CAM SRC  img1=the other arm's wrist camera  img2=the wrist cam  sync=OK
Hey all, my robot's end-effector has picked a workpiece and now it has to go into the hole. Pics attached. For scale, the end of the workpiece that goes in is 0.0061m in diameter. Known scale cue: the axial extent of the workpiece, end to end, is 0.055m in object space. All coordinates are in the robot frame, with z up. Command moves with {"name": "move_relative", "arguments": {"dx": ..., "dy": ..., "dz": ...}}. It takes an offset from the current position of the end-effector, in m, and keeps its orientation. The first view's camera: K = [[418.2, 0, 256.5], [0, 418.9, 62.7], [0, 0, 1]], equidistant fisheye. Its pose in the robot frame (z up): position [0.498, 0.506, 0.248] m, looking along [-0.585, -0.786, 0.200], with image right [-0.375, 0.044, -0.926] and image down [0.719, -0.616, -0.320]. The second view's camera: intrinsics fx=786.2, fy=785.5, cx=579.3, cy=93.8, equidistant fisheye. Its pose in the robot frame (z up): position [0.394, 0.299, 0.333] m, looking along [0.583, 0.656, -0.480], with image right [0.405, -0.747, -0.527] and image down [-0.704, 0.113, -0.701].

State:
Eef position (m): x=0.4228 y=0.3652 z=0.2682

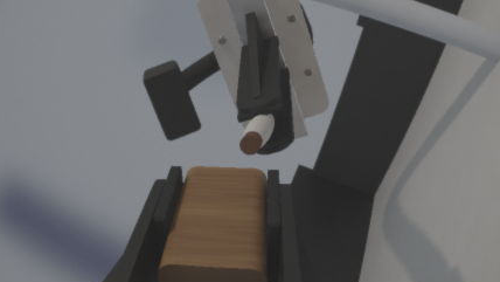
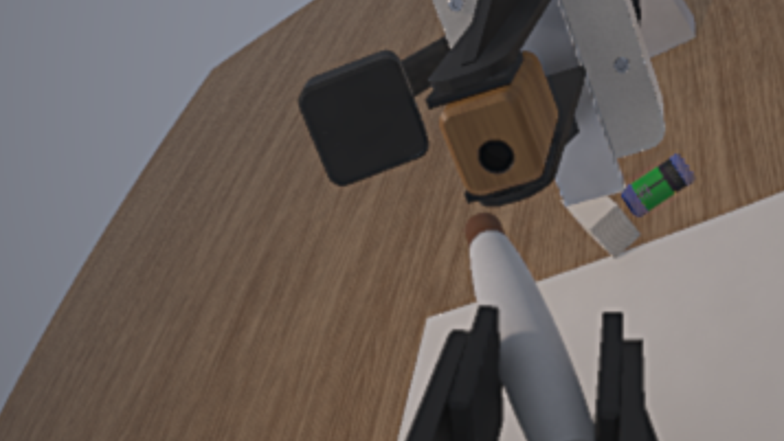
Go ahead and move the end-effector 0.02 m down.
{"name": "move_relative", "arguments": {"dx": 0.0000, "dy": 0.0000, "dz": -0.0200}}
